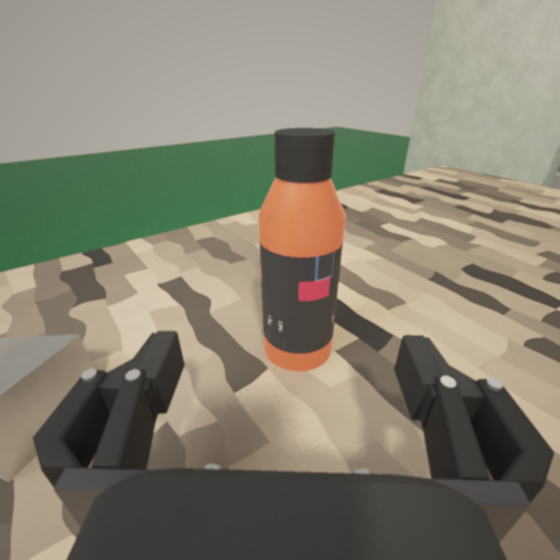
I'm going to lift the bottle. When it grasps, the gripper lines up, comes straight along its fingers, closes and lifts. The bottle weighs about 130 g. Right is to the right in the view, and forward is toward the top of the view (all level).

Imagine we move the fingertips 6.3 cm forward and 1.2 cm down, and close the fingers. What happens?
It's held firmly, and lifts cleanly.
